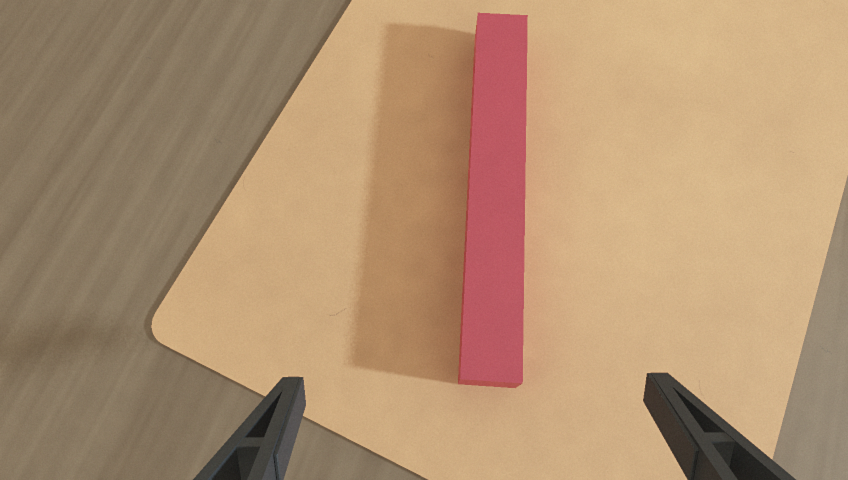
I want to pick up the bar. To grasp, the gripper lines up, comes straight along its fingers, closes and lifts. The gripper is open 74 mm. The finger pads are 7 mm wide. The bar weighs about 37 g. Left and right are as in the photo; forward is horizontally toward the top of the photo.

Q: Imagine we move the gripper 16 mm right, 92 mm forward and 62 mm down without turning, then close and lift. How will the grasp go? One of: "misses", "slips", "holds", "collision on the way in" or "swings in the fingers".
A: holds
